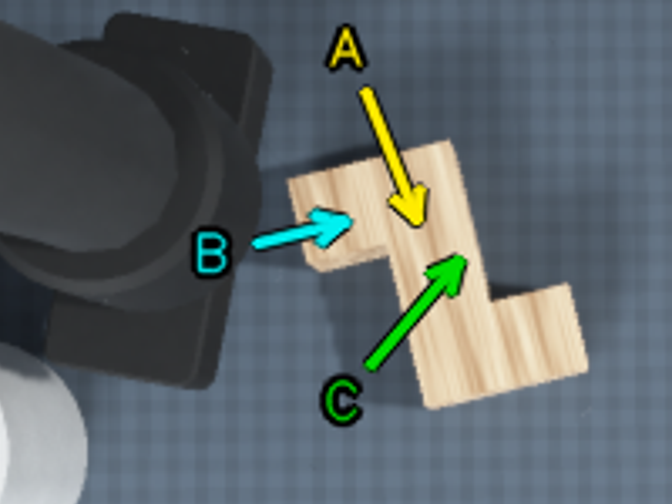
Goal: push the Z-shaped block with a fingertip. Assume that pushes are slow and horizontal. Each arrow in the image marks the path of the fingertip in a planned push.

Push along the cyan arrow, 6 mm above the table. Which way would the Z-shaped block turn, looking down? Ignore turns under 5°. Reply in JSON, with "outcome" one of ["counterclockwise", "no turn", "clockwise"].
{"outcome": "clockwise"}
